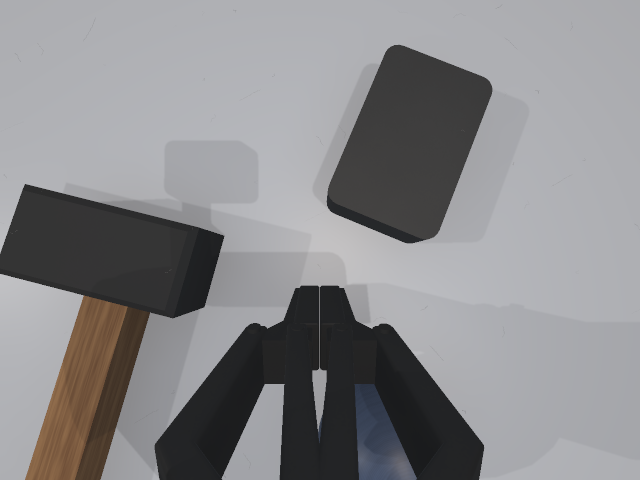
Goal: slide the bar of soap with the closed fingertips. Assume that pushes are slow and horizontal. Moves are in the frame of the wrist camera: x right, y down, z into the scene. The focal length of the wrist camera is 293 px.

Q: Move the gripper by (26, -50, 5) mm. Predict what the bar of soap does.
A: It slides along with almost no turn.

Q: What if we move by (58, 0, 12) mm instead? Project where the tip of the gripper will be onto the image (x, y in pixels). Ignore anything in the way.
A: (428, 299)

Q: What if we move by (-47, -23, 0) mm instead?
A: (224, 258)
